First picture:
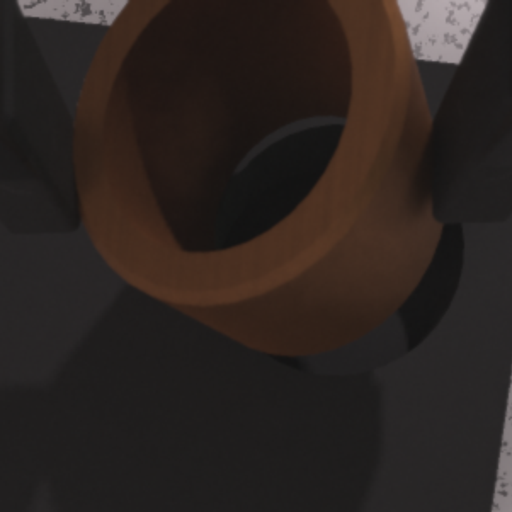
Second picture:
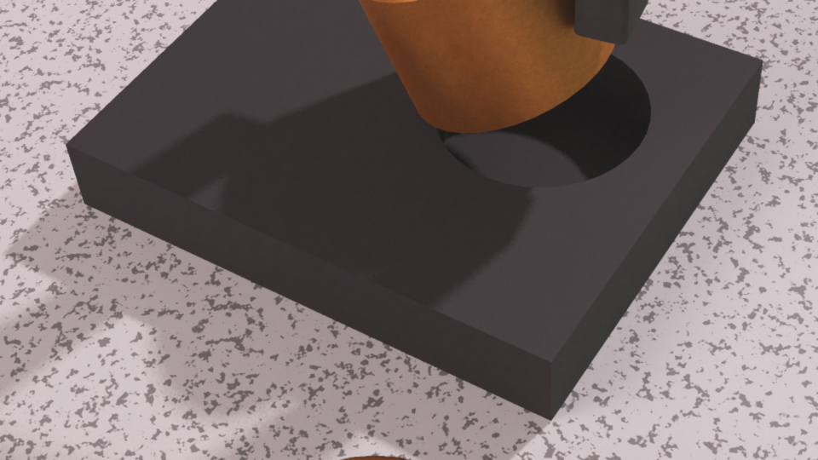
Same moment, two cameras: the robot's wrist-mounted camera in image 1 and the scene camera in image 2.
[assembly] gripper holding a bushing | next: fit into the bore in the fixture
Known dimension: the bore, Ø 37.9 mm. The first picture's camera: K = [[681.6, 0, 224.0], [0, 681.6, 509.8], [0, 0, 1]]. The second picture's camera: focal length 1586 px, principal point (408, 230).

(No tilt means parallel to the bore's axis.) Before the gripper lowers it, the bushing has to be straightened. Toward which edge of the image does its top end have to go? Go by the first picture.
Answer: Right

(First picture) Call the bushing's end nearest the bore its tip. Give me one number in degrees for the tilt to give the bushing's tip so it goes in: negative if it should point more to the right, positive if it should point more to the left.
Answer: +21.1°

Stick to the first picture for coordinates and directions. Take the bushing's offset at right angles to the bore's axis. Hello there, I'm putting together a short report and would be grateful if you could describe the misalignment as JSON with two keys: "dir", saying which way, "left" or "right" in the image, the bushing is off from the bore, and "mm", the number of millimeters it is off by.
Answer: {"dir": "left", "mm": 5.5}

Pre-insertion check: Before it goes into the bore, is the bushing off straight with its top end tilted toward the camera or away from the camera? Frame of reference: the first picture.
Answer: Its top end is tilted 6.1° toward the camera.

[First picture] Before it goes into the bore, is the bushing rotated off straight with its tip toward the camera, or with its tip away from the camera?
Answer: It's rotated with its tip away from the camera.

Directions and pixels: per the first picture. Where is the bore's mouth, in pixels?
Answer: (336, 250)

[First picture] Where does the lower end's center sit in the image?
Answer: (304, 219)

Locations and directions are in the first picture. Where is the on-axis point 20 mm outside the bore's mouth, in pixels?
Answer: (356, 187)

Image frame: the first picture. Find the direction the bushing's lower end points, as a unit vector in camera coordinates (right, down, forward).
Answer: [0.42, -0.02, 0.91]

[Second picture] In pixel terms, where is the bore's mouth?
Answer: (542, 109)

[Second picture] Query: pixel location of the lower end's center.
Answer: (514, 60)

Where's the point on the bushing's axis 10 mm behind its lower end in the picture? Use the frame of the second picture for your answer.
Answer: (492, 14)

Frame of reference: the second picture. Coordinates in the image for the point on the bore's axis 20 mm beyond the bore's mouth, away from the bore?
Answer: (541, 21)

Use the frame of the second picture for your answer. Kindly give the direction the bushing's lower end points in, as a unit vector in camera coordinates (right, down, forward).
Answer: [0.41, 0.71, 0.57]

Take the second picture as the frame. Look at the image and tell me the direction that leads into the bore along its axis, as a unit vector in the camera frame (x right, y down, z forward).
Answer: [0.07, 0.67, 0.74]

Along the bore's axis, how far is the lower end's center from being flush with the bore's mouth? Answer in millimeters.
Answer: 8.9 mm

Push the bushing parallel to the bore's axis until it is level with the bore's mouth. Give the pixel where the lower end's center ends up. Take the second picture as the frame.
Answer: (515, 98)

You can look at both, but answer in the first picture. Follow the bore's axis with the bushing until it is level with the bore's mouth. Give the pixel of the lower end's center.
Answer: (300, 244)

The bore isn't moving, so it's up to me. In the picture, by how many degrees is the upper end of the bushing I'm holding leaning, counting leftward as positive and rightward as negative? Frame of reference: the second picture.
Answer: 20.5°

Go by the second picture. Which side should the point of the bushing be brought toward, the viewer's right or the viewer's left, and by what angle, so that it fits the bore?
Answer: The viewer's left, 20.5°
